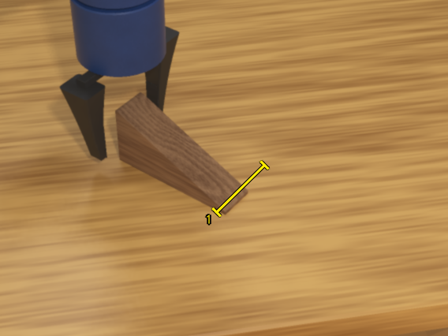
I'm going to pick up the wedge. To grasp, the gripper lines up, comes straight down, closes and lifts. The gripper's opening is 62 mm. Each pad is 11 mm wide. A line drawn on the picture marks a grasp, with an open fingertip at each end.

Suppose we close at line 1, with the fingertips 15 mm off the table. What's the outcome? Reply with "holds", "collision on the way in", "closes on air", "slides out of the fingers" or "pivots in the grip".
closes on air
